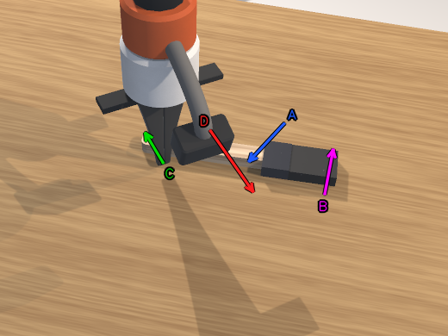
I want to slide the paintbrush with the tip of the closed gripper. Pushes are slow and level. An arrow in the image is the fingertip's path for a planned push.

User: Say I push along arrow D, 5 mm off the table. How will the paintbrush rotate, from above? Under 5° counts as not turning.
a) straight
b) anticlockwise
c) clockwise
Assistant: b
